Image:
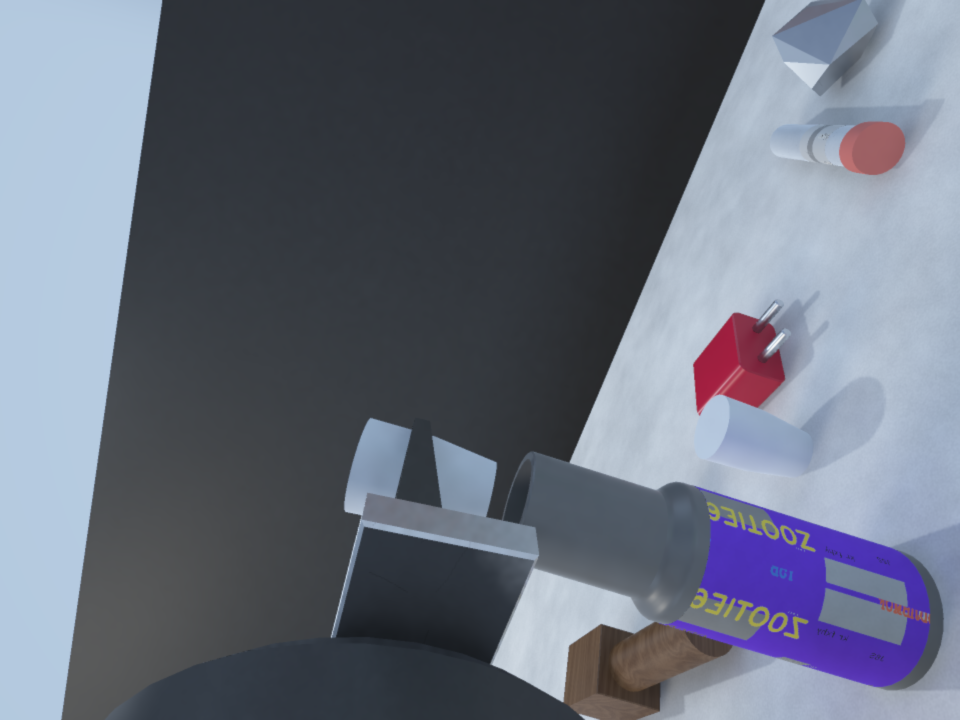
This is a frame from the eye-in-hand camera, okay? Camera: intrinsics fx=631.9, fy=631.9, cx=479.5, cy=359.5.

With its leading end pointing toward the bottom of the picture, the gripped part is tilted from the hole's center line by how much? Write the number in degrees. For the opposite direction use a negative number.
-3
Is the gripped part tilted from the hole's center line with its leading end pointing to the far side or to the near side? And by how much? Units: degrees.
4° to the near side
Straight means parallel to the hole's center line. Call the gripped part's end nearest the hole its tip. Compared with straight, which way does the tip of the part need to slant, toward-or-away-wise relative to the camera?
Away from the camera
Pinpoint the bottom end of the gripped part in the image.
[488, 495]
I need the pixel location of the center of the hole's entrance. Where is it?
[515, 503]
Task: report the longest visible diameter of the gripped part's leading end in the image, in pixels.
69
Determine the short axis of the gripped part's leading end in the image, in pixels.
5
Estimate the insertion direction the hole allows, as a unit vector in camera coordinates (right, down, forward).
[0.95, 0.31, 0.07]
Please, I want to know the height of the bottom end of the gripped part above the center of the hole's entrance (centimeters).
0.8
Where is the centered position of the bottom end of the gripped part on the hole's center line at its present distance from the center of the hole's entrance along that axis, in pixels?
[488, 495]
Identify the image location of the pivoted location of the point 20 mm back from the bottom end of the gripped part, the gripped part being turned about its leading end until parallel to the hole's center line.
[418, 474]
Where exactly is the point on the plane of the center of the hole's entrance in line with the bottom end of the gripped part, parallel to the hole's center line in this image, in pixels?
[515, 503]
